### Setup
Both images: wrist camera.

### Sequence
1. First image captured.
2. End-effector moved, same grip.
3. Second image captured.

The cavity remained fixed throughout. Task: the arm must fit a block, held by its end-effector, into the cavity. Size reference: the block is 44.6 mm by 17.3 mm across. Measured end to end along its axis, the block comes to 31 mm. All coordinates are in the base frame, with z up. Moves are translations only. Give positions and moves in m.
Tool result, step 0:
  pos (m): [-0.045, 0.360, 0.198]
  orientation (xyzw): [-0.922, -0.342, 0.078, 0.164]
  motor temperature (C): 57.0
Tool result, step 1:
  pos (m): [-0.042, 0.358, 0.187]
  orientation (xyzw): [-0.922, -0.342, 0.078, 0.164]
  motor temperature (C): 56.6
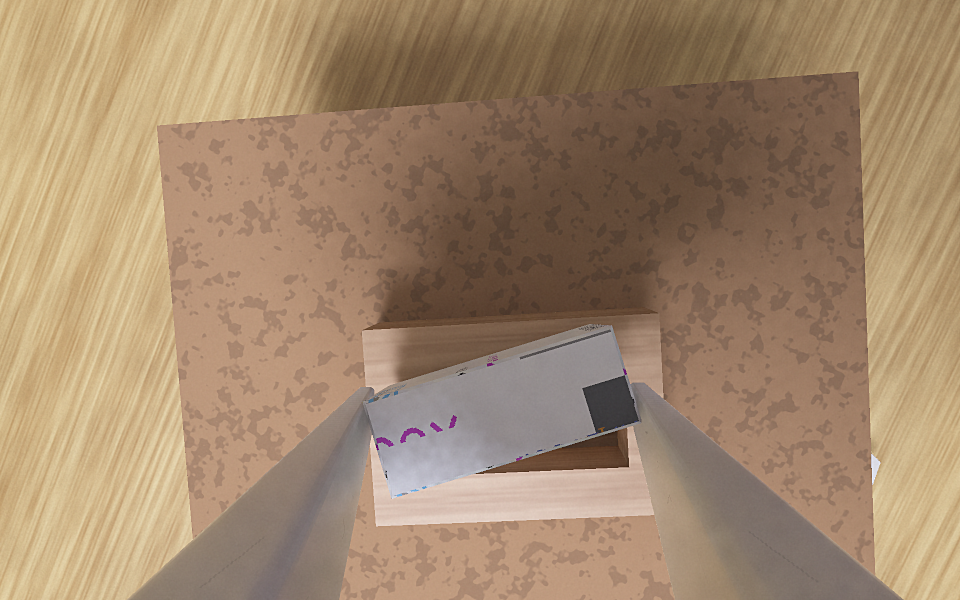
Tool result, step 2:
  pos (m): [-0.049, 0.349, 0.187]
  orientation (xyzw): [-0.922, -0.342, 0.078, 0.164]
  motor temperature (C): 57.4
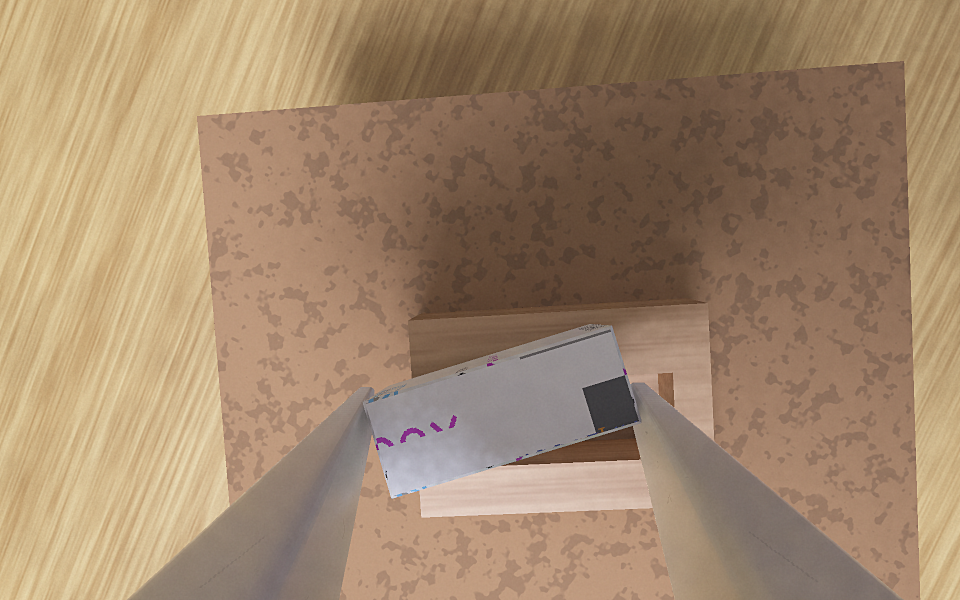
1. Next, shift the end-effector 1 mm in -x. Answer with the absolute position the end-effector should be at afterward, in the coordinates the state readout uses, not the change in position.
[-0.050, 0.349, 0.187]
